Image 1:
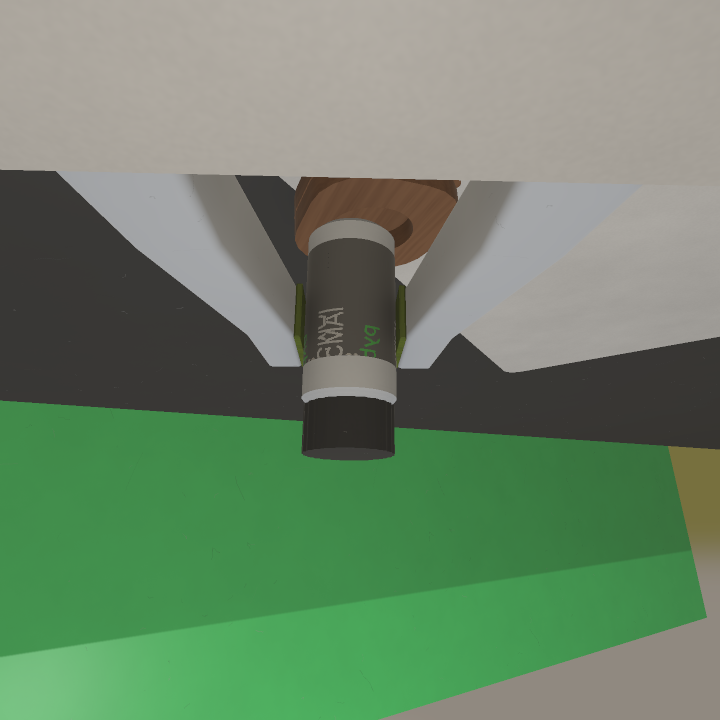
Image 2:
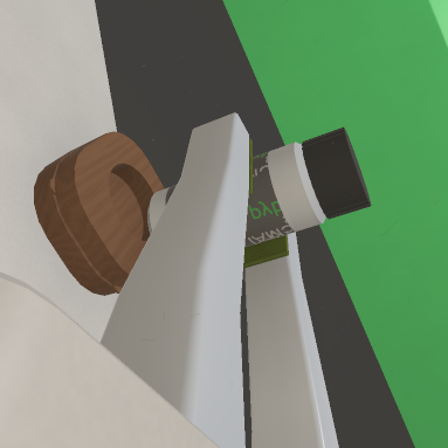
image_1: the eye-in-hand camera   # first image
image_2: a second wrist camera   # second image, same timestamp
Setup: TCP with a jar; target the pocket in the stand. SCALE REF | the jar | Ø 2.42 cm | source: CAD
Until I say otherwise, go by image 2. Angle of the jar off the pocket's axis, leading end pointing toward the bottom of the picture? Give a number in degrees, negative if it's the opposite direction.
-3

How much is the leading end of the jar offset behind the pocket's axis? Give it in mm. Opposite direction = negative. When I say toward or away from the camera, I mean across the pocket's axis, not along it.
-6.1

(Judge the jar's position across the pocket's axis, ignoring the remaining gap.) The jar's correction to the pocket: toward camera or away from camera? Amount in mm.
Away from camera, 6.1 mm.

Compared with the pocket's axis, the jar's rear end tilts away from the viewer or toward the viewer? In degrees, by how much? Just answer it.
1° away
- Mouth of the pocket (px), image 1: (369, 232)
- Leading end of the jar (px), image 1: (351, 238)
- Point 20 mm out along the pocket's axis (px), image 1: (373, 291)
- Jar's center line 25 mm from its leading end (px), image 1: (350, 319)
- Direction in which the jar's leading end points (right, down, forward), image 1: [0.01, -0.95, 0.31]
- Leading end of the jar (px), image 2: (165, 230)
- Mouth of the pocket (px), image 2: (136, 201)
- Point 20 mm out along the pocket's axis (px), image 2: (188, 179)
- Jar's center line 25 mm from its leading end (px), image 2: (239, 205)
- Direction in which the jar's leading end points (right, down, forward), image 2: [-0.91, 0.32, 0.26]
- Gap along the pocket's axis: 8.8 mm
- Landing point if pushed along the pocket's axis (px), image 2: (141, 240)
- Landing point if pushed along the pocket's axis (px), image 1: (350, 211)

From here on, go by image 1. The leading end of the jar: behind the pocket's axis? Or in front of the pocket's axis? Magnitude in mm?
12.2 mm in front
